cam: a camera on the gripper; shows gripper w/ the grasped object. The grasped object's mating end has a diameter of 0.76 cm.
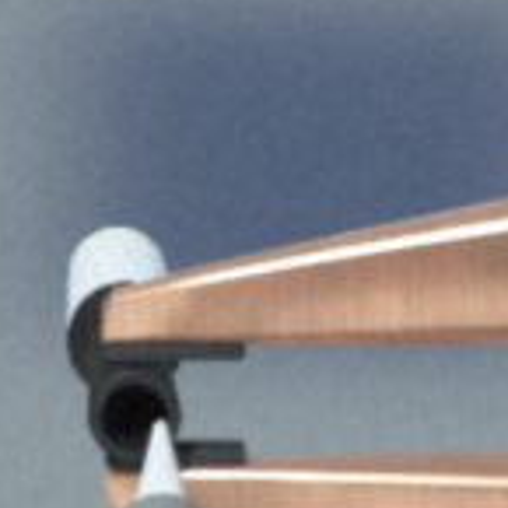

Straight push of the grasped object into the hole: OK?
No. Move the grasped object 3.3 mm to the left. Then slide it straight in.
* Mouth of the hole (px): (134, 417)
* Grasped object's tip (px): (160, 427)
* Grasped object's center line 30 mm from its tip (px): (161, 485)
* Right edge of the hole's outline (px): (169, 417)
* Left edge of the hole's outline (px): (100, 417)
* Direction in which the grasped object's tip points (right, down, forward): [0.00, -0.20, 0.98]
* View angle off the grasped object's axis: 13 deg
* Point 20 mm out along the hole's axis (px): (138, 449)
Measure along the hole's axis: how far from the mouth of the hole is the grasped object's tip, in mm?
Can't tell exactly when looking along the axis: about 0 to 22 mm. A look from the side would help.
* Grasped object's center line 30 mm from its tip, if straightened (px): (169, 480)
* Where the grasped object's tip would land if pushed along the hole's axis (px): (158, 413)
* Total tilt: 2 deg
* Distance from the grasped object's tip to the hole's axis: 3.3 mm
